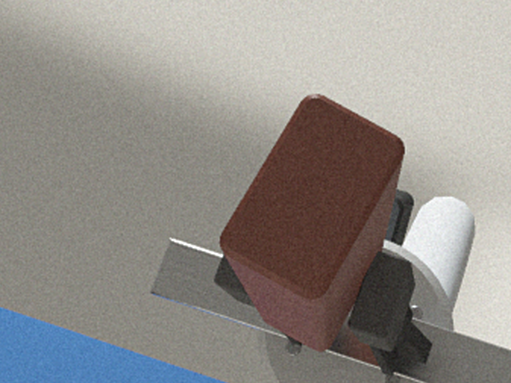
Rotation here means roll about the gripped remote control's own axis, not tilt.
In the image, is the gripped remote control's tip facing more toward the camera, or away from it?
toward
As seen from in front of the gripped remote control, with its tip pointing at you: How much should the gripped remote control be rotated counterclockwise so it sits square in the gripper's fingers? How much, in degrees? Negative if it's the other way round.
10
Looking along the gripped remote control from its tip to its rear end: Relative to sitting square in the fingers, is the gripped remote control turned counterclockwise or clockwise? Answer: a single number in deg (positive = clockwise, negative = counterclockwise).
10
